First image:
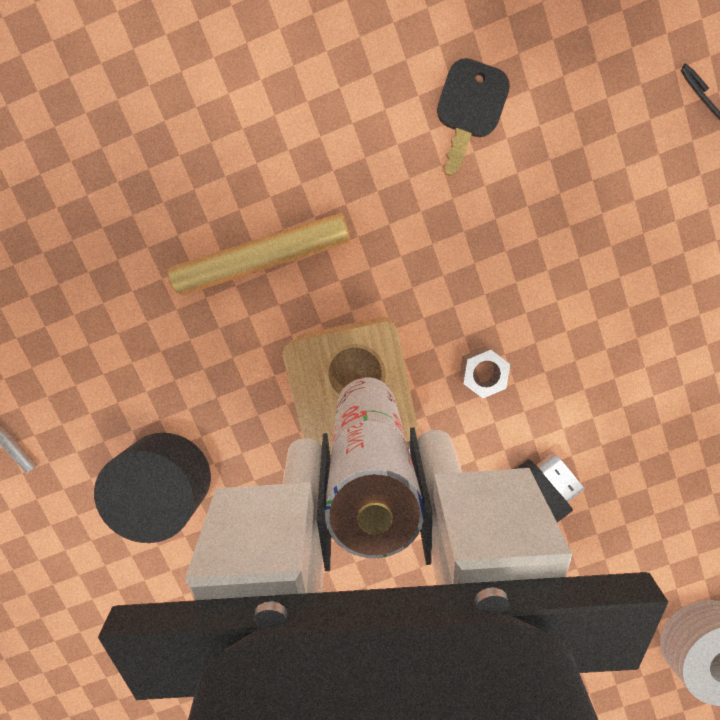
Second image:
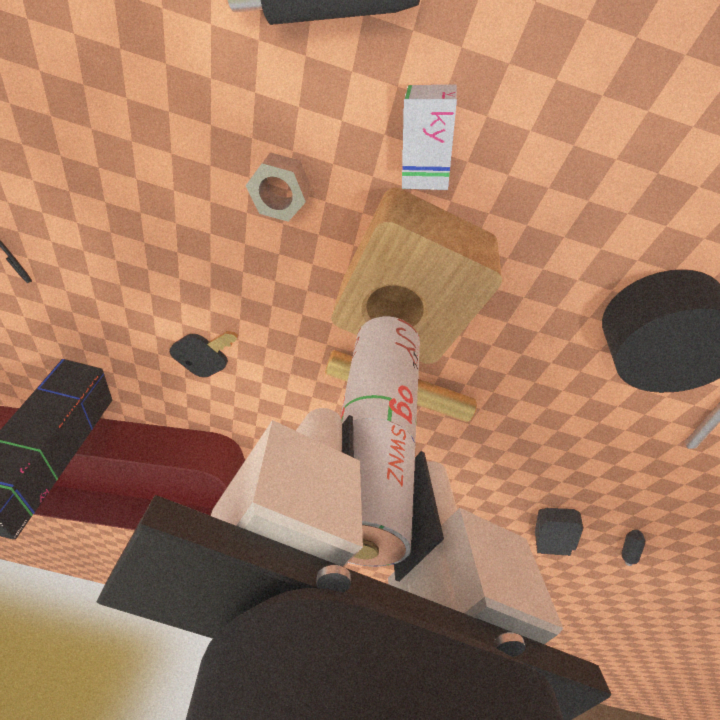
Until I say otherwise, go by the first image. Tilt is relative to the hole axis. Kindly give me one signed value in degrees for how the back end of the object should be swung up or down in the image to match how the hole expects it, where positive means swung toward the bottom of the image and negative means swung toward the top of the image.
-3°

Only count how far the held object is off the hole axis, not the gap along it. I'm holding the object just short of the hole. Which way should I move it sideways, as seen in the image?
Left.

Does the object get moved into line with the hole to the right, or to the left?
left

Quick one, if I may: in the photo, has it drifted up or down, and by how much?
Down, 6 mm

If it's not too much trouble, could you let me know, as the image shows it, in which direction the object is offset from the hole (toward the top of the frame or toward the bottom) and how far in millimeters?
Toward the bottom of the frame, 6 mm

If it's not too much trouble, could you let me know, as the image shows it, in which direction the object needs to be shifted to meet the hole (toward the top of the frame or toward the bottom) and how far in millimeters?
Toward the top of the frame, 6 mm
